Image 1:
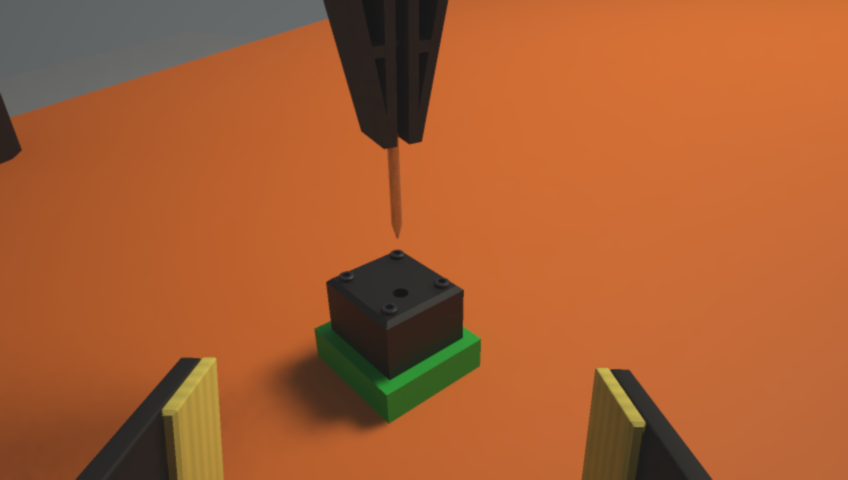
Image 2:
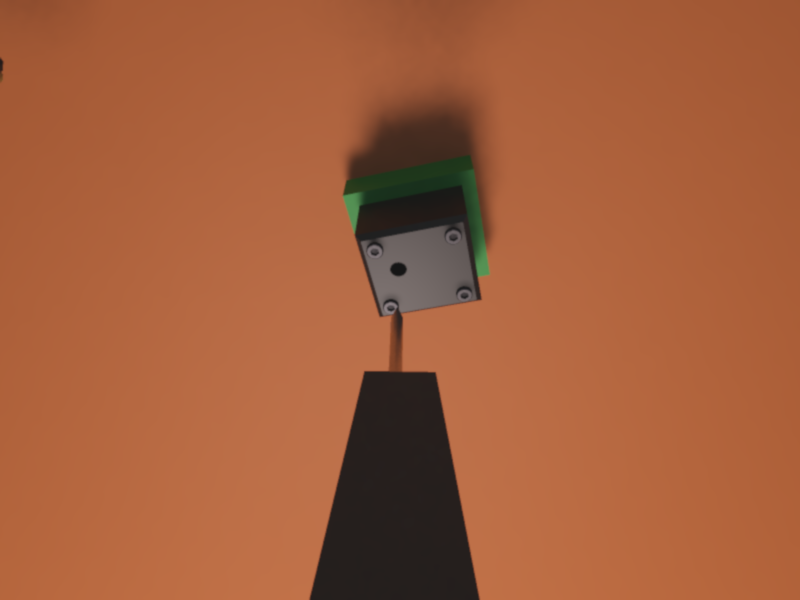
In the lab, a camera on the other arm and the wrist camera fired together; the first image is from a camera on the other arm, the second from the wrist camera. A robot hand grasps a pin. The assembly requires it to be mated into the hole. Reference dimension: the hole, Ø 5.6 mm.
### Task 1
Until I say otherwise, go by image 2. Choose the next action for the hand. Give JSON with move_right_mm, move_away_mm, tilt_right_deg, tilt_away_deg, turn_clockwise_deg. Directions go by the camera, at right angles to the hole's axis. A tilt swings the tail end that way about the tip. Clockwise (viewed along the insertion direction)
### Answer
{"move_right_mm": 0.0, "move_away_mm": 0.1, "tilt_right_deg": 0, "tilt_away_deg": 0, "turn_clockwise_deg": 0}
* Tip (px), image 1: (397,238)
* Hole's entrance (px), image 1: (400,292)
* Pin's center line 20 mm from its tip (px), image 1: (394,182)
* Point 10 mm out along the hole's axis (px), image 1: (399,268)
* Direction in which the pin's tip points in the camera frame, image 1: [0.02, 0.86, 0.50]
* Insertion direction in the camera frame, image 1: [0.02, 0.86, 0.50]
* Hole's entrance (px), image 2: (398,269)
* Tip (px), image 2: (397,307)
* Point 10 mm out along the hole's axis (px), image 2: (397,286)
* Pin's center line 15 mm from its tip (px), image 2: (396,339)
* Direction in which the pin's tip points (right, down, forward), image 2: [0.01, -0.58, 0.82]
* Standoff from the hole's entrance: 21.6 mm
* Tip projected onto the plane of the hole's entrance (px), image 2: (398,269)
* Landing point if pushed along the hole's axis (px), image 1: (400,293)
